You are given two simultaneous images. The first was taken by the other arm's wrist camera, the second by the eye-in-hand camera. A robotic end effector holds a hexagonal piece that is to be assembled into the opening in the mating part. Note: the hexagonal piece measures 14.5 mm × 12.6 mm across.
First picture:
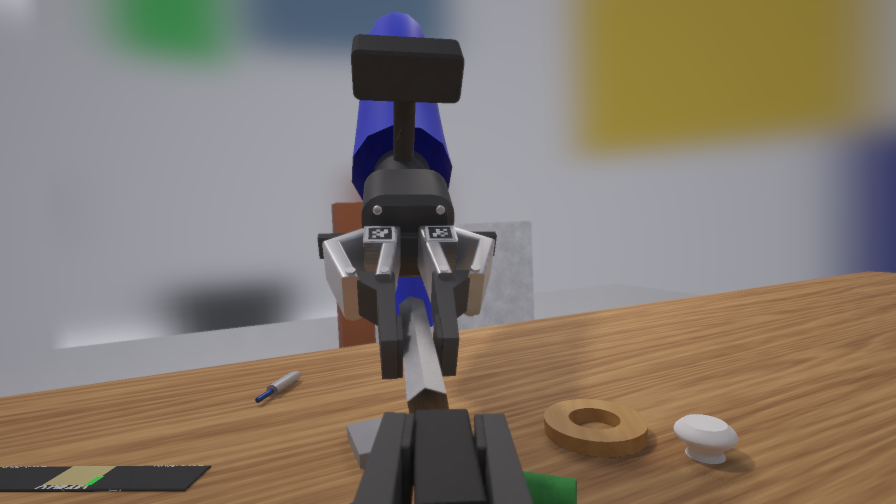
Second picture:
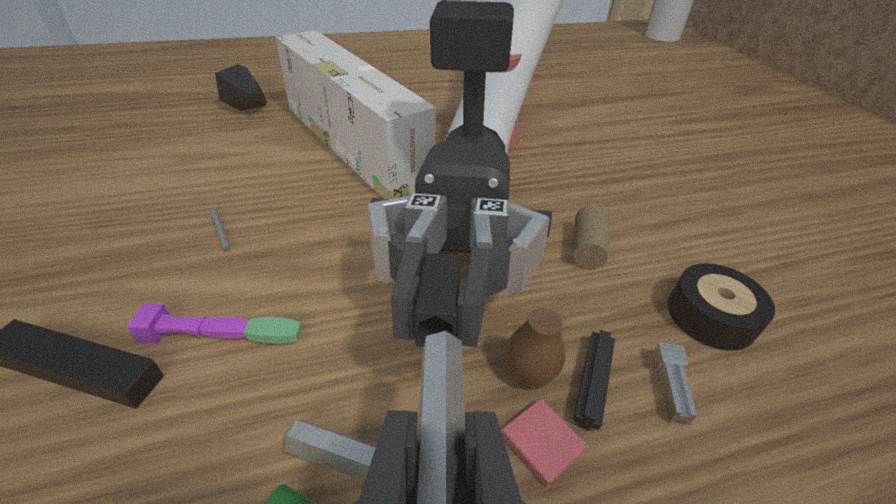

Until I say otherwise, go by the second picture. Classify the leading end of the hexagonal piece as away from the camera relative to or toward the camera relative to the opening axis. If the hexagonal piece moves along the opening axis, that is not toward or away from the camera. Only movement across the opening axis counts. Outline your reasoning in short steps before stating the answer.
The second picture: leading end at [442, 346], opening at [435, 331]
The first picture: leading end at [428, 407], opening at [440, 435]
Let g be the gap along the axis, d the offset away from the second picture's camera, and s the offset to the right in the second picture
s ≈ 3.1 mm
In the second picture it looks 4.9 mm out along the axis: 0.68 g + 0.73 d - 0.01 s = 4.9
In the first picture it looks 8.5 mm out along the axis: 0.58 g - 0.81 d + 0.01 s = 8.5
Solving: g = 10.4 mm, d = -3.0 mm
=> Toward

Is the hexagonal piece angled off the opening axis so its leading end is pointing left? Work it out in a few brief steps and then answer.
Leading end at [442, 346]
50 mm back along its center line: [440, 484]
If it were straight, that would be at [428, 484]
The difference has a component of 11.7 px right
At about 3.87 px/mm, that's 11.7 / 3.87 = 3.0 mm
Its rear end leans asin(3.0 / 50) = 3° that way, so its leading end points left
=> Yes

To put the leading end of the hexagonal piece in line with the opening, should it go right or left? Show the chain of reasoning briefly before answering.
Leading end at [442, 346], opening at [435, 331]
Gap along the axis ≈ 10.4 mm
Pushed straight in, it lands at [443, 326]
Its miss has a component of 8.2 px right
Scale that way ≈ 2.67 px/mm
Offset = 8.2 / 2.67 = 3.1 mm
=> Left

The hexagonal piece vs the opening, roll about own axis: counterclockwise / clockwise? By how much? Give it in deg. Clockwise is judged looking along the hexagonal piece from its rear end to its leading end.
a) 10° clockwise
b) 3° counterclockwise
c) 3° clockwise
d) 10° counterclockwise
a
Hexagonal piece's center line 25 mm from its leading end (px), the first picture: [422, 369]
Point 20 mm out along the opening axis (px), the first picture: [437, 398]
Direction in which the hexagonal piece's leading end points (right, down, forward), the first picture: [0.13, 0.23, -0.97]
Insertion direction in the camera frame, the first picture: [0.07, 0.22, -0.97]
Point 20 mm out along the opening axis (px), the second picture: [430, 371]
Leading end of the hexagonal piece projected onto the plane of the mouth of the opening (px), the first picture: [429, 427]
